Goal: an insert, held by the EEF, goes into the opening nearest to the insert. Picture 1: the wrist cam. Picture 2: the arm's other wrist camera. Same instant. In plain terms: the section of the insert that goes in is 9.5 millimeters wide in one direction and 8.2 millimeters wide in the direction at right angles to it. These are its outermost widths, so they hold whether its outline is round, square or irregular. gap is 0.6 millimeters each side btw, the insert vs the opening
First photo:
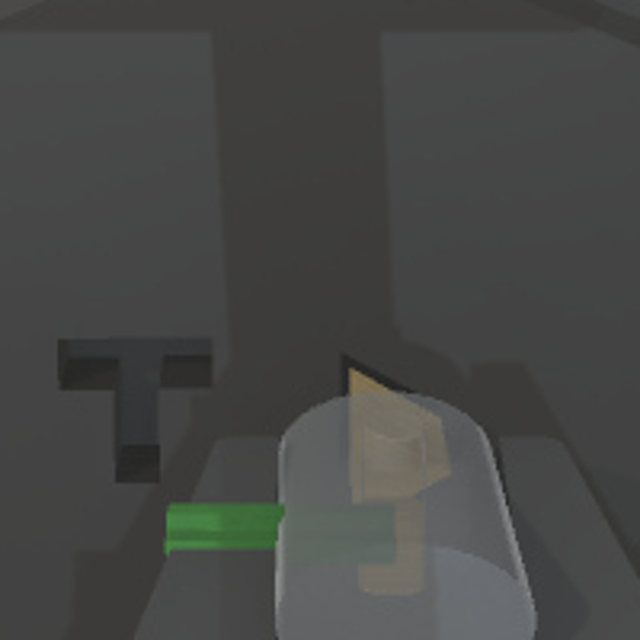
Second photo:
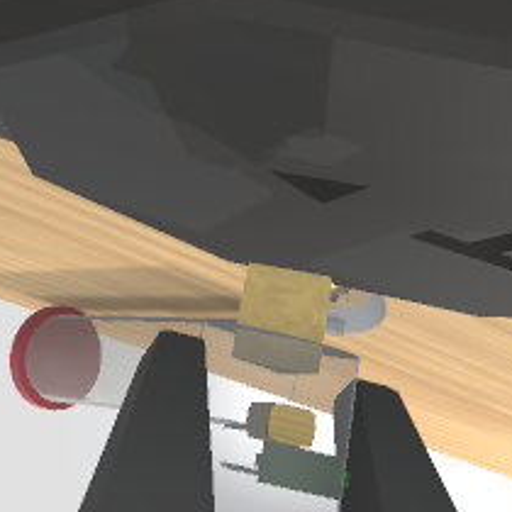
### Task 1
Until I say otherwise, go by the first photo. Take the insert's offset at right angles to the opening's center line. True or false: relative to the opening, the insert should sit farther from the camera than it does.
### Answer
True

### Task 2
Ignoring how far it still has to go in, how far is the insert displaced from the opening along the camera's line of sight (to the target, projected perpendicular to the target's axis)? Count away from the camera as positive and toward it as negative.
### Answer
-4.1 mm

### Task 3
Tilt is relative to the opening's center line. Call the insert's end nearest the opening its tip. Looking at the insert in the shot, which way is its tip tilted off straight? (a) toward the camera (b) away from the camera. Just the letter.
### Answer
b
